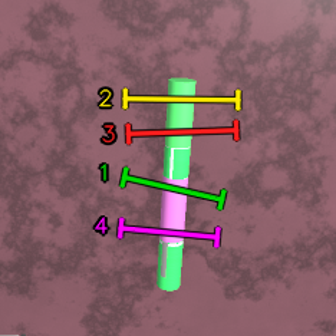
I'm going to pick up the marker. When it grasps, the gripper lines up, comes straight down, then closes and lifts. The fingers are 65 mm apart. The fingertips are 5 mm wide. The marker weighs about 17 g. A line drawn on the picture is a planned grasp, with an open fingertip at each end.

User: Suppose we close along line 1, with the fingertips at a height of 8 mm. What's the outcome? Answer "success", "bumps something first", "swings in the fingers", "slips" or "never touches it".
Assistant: success
